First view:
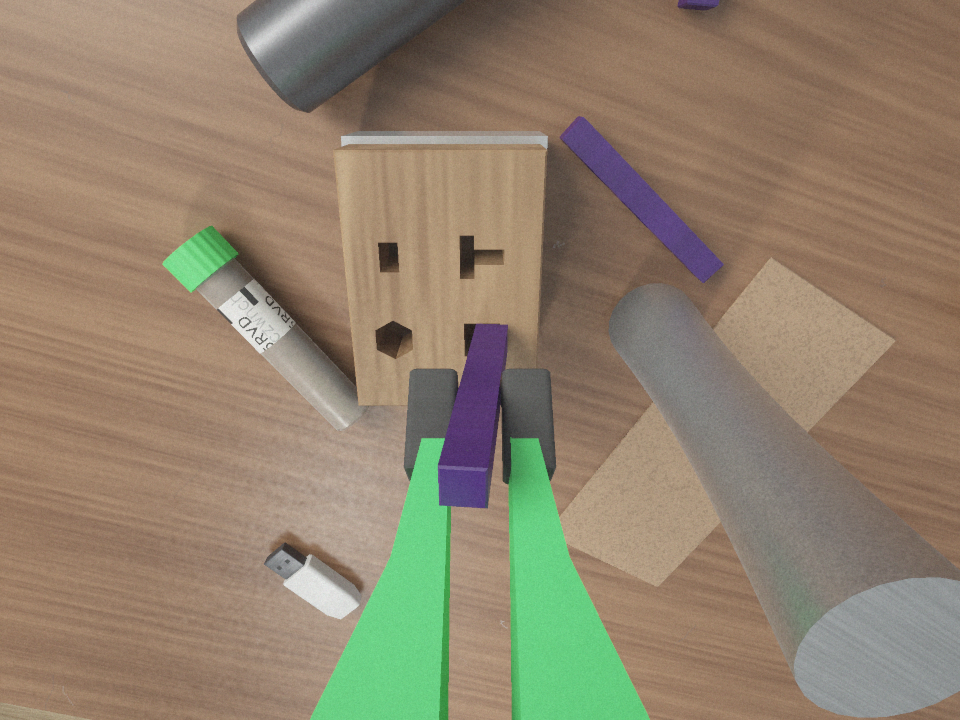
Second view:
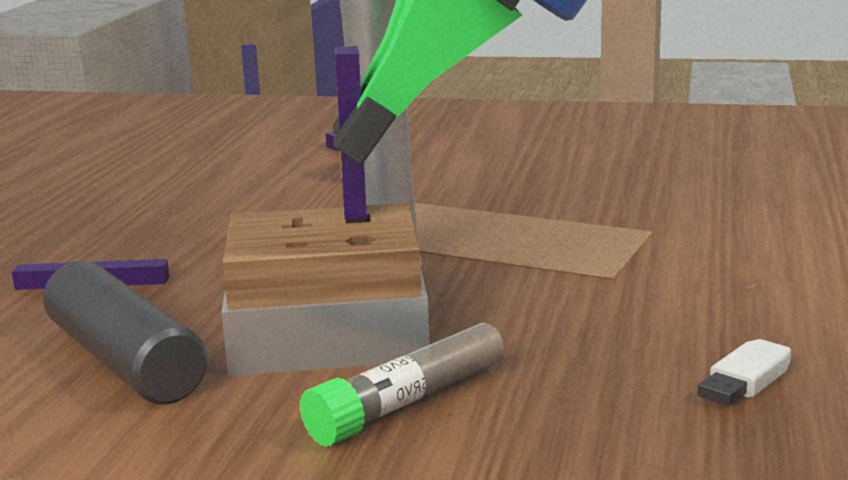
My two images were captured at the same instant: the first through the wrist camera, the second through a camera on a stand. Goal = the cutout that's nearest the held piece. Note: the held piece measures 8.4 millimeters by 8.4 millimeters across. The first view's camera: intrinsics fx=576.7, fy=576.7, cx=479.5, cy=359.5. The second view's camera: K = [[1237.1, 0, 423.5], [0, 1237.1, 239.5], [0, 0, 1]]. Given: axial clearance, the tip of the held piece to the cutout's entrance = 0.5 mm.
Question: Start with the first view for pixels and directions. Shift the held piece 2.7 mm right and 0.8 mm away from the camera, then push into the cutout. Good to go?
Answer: Not yet. That move goes the wrong way. Tilt the held piece's rear end 5 deg right, pivoting on its tip. Shift the held piece 2.7 mm left and 0.8 mm away from the camera. Then push it straight in.
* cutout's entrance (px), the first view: [481, 340]
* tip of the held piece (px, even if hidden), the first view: [492, 338]
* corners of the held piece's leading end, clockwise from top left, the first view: [477, 324], [506, 325], [505, 351], [478, 350]
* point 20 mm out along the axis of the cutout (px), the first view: [482, 372]
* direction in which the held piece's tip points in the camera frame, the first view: [0.09, -0.42, 0.90]
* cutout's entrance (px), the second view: [357, 218]
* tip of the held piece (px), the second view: [355, 215]
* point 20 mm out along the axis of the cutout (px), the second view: [354, 168]
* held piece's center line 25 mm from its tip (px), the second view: [352, 153]
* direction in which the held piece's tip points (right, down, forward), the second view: [0.02, 0.90, 0.44]
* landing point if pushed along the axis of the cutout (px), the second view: [355, 216]
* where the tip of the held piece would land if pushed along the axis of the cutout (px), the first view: [491, 337]
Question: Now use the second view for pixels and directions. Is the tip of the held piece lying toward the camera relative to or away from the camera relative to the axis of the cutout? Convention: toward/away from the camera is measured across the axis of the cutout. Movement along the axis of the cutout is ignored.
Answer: away
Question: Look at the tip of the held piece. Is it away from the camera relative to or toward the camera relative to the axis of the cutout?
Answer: away
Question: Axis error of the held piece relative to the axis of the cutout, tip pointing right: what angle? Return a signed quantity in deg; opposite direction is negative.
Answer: 0
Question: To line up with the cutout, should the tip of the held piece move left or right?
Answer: right
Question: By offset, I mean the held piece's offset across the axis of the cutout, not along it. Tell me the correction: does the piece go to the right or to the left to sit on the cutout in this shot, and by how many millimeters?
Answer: To the right, 0.9 millimeters
